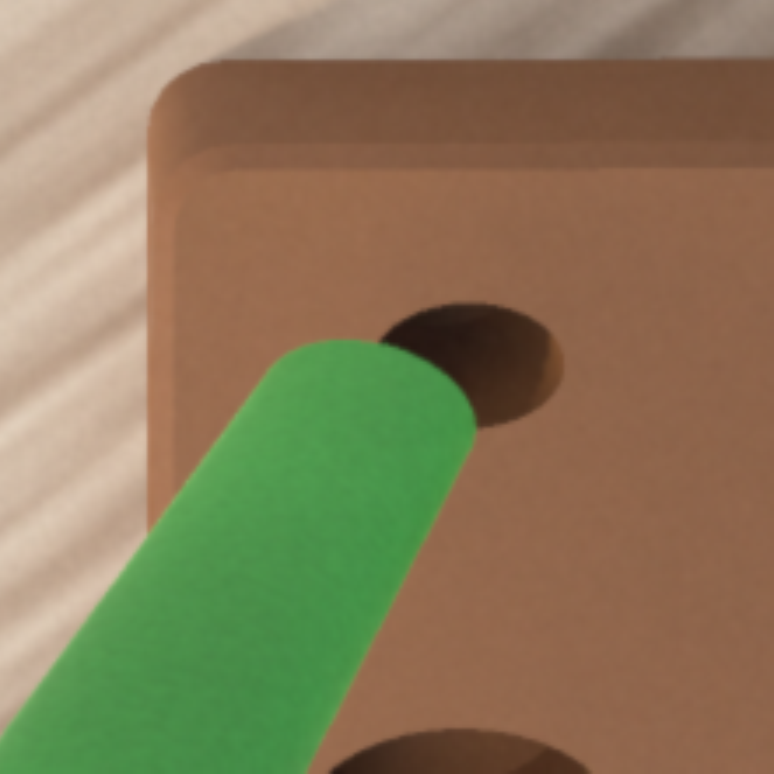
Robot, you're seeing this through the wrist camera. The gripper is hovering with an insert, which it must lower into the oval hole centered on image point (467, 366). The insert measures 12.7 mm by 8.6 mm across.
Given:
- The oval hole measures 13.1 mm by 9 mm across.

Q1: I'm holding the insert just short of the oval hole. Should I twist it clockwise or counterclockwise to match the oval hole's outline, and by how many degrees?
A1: Counterclockwise, 3 degrees.

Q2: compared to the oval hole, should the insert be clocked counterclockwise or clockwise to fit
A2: counterclockwise

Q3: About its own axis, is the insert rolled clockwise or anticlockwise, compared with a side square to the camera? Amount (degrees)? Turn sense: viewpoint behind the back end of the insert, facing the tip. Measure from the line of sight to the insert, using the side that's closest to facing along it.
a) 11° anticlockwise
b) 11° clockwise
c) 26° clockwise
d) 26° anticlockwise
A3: d

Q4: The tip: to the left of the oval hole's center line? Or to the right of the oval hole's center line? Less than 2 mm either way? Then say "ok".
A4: Left

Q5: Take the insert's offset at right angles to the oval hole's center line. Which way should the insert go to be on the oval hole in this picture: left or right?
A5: right

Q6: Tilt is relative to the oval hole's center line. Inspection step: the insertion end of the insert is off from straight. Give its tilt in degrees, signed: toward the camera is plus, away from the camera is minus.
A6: -7°

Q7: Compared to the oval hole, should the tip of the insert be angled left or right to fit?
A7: Left.

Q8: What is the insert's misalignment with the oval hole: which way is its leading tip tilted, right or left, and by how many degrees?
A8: Right, 18 degrees

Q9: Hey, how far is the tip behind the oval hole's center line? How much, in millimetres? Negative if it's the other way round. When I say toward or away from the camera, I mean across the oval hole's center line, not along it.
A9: -10.8
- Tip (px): (367, 412)
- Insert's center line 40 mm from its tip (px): (152, 758)
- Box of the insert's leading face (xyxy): [261, 339, 475, 485]
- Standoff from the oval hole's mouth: 26.4 mm
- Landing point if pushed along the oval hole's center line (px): (327, 246)
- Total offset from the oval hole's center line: 12.8 mm
